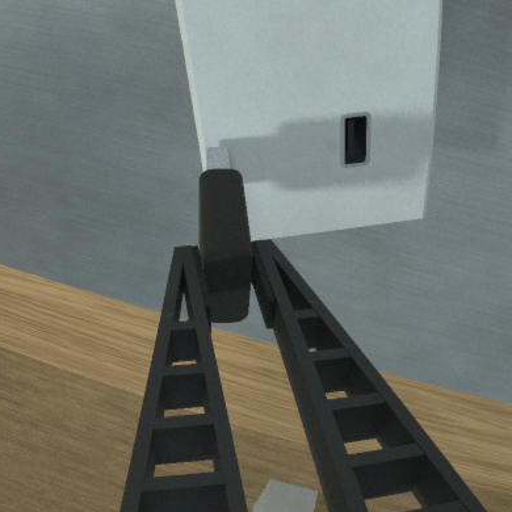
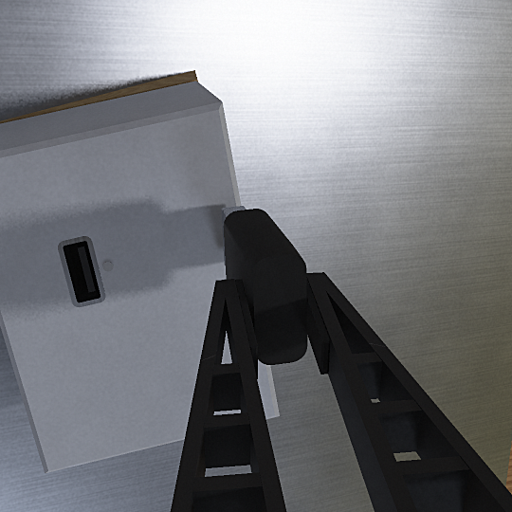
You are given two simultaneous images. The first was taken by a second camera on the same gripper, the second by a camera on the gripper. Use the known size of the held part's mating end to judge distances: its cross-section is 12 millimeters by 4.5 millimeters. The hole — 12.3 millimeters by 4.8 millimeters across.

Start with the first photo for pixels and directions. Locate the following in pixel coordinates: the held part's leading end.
x=216, y=169
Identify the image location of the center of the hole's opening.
x=355, y=140
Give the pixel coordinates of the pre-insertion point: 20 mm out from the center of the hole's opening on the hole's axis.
x=378, y=200
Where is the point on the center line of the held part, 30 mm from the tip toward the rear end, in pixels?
x=225, y=268
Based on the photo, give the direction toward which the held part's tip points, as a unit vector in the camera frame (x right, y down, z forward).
[0.03, -0.62, 0.79]
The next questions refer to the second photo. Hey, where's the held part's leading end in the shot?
x=233, y=235
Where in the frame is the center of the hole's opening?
x=82, y=272
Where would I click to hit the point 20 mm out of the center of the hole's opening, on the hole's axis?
x=81, y=312
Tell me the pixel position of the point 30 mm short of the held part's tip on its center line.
x=272, y=298
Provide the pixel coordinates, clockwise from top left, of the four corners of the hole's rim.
x=62, y=245, x=86, y=240, x=101, y=297, x=77, y=303
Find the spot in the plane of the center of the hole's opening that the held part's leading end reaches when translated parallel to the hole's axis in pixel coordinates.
x=231, y=231
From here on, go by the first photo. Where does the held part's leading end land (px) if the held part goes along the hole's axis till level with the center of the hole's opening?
x=215, y=162
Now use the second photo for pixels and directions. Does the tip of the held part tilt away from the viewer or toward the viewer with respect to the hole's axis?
toward
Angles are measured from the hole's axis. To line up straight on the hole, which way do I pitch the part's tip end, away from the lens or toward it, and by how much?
Away from the lens, 2°
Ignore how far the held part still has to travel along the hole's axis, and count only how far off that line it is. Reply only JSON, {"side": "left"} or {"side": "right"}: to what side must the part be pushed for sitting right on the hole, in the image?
{"side": "left"}
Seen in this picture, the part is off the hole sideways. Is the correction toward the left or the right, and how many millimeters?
Toward the left, 30.5 mm
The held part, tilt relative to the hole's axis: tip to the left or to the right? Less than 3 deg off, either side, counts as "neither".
neither
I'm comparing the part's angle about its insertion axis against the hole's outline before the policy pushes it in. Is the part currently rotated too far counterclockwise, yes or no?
No.
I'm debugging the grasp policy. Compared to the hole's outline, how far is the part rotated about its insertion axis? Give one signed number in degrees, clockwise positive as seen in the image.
7°
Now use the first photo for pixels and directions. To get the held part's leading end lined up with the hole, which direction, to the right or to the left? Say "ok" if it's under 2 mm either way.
right
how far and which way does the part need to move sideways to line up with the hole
30.3 mm right
